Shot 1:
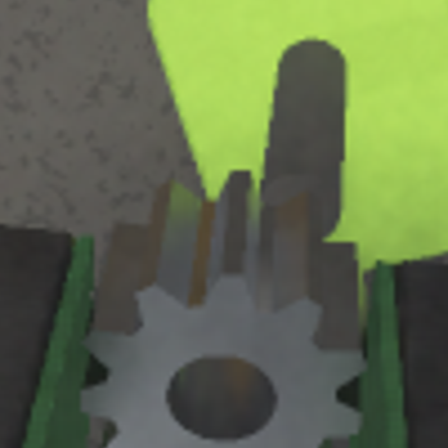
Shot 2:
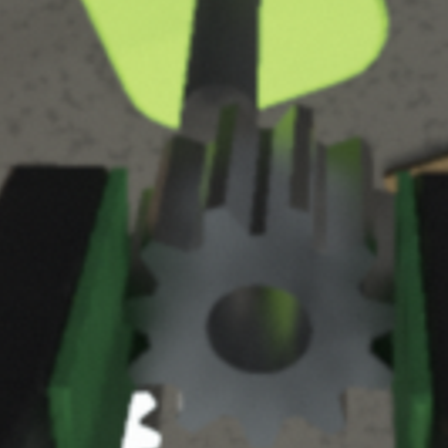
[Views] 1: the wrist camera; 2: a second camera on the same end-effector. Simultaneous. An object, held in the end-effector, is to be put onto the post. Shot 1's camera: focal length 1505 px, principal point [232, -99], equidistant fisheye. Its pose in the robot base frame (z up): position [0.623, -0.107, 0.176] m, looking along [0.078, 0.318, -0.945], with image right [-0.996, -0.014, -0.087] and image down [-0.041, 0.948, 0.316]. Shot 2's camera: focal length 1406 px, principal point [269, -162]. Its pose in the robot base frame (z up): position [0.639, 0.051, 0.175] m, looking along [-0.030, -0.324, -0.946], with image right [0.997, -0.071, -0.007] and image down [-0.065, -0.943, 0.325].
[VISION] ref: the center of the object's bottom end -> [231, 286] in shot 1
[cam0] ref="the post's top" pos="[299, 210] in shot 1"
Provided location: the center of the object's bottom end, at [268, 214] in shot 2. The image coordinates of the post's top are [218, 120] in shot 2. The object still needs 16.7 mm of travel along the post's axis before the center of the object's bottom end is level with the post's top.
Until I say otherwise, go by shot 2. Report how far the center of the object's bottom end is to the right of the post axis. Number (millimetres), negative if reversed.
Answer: 6
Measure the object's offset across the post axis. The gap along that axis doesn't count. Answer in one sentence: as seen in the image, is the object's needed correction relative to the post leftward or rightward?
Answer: Its needed correction is leftward.
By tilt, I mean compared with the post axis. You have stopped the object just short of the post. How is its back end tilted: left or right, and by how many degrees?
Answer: Left, 2°
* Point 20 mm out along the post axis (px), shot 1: [288, 318]
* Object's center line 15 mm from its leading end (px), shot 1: [223, 381]
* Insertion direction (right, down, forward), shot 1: [0.09, -0.32, 0.94]
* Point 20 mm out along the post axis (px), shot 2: [209, 227]
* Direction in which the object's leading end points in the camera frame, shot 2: [0.05, -0.32, 0.95]
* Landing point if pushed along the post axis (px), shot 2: [269, 126]
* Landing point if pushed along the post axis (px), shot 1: [245, 198]
